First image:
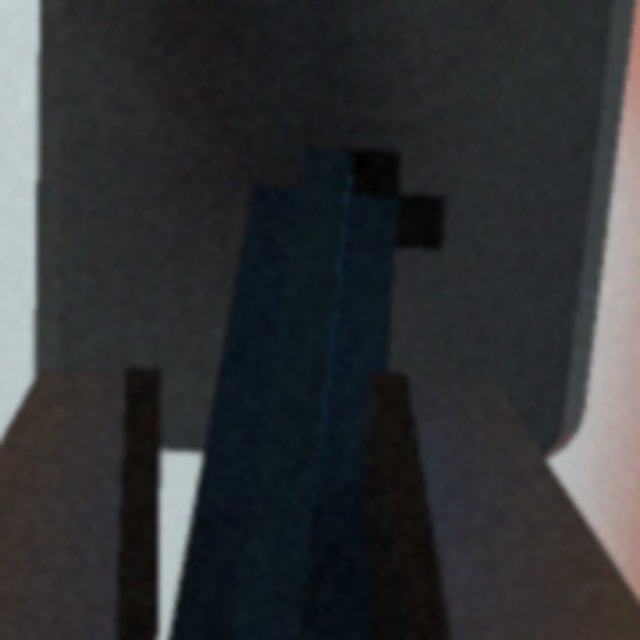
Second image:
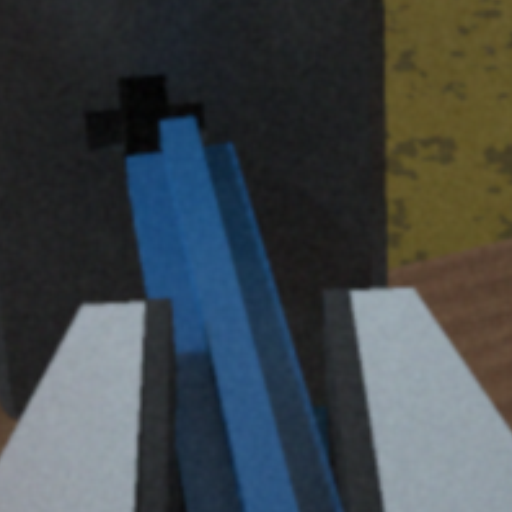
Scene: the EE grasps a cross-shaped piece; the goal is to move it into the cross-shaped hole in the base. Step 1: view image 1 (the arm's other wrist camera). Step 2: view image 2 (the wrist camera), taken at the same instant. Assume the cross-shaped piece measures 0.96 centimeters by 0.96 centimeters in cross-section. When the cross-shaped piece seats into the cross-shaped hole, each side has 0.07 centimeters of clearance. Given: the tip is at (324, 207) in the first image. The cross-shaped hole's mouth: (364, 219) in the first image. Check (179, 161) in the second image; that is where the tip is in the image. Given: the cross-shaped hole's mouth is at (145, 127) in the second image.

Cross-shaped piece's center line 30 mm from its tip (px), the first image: (281, 550)
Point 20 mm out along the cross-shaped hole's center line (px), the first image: (378, 427)
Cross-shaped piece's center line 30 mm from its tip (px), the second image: (236, 406)
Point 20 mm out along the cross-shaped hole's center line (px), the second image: (149, 271)
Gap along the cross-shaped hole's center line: 2.3 mm
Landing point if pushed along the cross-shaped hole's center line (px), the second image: (178, 147)
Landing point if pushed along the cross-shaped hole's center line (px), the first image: (324, 186)
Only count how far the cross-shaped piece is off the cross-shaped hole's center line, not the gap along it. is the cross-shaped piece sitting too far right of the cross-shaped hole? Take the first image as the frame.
no
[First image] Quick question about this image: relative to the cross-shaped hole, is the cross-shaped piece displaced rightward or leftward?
It's displaced leftward.
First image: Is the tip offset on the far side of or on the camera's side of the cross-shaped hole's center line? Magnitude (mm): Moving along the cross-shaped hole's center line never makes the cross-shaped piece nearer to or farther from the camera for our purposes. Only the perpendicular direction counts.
Camera's side, 2.7 mm
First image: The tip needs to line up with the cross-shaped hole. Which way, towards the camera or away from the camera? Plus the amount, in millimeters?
Away, 2.7 mm
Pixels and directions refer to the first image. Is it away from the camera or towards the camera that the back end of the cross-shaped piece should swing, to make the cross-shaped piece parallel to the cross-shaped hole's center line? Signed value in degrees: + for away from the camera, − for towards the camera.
1
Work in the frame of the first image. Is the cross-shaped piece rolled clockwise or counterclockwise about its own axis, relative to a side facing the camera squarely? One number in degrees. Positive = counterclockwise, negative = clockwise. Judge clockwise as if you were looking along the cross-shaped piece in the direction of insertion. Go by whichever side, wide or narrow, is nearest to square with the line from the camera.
3
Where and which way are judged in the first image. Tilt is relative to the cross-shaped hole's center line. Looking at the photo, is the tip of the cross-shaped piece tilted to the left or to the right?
To the right.
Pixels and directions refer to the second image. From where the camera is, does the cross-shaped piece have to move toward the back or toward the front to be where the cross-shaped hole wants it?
front
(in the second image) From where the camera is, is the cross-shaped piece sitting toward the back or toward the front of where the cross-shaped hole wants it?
back
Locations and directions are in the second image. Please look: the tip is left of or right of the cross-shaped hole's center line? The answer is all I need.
Right
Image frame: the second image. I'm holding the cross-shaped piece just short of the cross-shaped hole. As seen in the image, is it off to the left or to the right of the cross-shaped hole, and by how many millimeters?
To the right, 2.9 mm
